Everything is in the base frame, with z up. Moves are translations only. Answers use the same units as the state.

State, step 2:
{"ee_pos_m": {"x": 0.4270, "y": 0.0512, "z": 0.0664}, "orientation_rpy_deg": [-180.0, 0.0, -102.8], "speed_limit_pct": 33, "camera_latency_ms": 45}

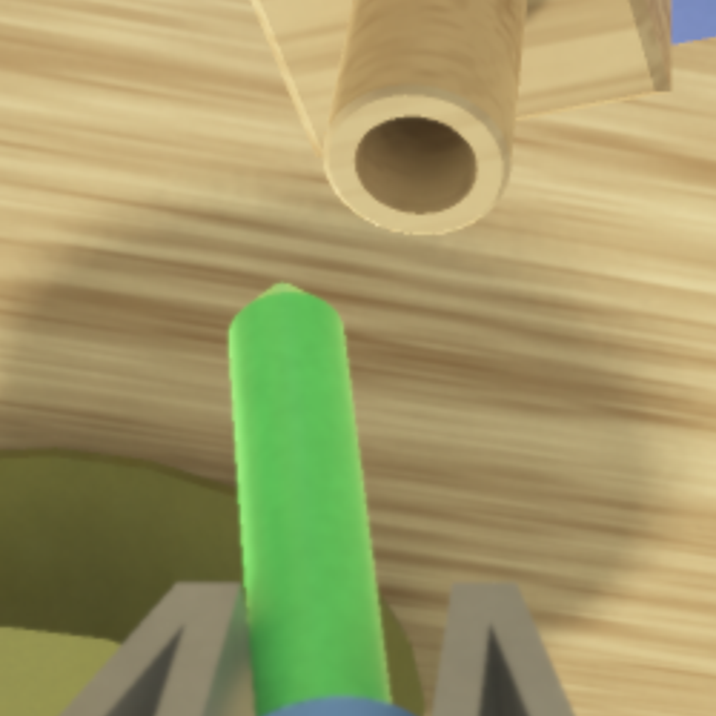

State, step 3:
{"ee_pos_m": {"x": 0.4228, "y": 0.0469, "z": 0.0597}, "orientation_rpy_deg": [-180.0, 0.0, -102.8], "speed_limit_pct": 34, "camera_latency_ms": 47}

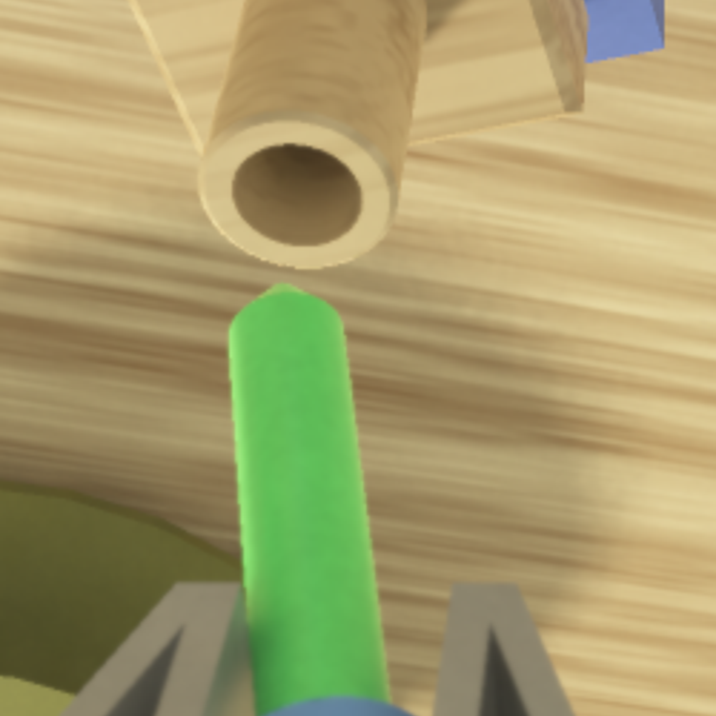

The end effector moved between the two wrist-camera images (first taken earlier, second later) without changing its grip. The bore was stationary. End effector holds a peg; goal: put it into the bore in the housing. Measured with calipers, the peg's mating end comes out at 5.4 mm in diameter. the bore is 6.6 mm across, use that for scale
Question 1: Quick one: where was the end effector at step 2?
{"x": 0.4270, "y": 0.0512, "z": 0.0664}
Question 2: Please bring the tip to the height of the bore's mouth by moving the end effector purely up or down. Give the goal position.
{"x": 0.4228, "y": 0.0469, "z": 0.0534}
